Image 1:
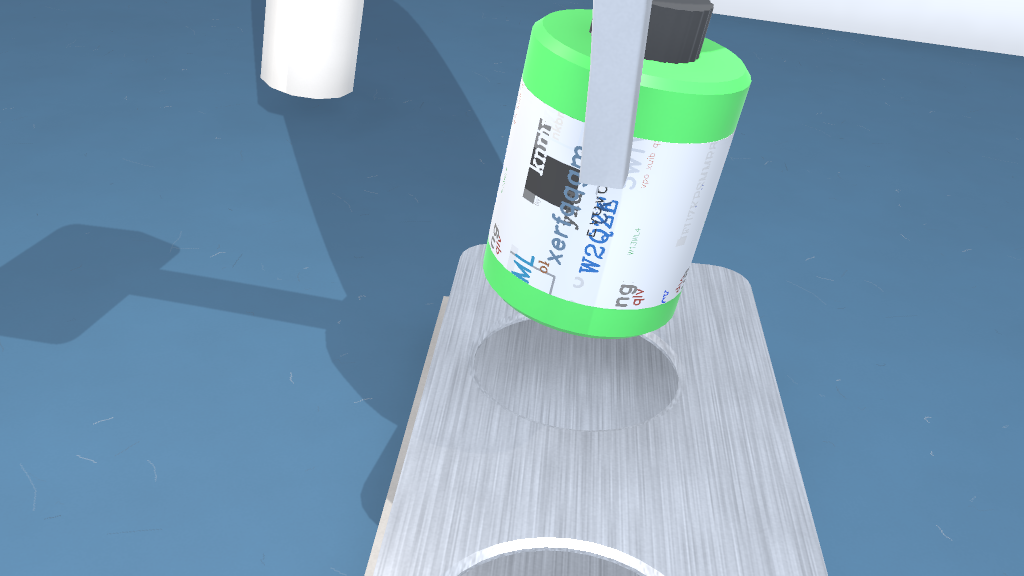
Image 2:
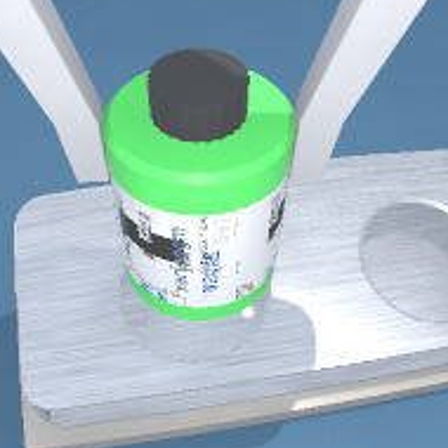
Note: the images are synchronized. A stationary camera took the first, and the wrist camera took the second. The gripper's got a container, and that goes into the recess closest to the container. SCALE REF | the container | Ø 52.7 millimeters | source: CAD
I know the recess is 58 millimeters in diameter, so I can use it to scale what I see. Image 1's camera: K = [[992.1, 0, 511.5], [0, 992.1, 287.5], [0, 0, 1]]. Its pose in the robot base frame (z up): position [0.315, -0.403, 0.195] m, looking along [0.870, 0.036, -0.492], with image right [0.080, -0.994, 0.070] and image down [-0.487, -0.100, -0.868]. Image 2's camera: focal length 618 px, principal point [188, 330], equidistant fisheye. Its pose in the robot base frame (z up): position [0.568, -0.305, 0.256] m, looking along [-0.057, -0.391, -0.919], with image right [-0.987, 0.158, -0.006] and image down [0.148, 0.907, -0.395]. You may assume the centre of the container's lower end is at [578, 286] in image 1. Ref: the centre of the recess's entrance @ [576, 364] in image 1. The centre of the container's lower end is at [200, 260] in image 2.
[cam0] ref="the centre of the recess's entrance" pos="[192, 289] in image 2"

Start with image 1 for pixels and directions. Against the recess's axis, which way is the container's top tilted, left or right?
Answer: right
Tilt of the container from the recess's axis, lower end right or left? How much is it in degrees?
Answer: left, 7°
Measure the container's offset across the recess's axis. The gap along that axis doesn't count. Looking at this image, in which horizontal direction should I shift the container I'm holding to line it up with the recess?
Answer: To the right.
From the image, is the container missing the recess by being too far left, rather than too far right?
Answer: Yes
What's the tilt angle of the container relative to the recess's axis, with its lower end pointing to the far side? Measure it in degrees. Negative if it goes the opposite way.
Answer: 0
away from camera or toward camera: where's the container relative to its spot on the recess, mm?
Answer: toward camera, 2.3 mm
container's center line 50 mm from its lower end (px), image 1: [625, 112]
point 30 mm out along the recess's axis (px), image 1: [587, 271]
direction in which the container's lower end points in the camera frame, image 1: [-0.20, 0.85, 0.50]
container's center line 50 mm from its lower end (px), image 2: [199, 157]
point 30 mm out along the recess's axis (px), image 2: [192, 250]
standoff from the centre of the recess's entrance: 26.1 mm
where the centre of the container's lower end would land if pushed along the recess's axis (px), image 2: [199, 293]
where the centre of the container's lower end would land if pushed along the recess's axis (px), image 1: [568, 367]
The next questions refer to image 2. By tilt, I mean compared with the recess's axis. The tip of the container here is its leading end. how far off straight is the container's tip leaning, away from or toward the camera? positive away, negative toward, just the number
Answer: -7°
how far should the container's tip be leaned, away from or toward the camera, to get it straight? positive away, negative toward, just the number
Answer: +7°
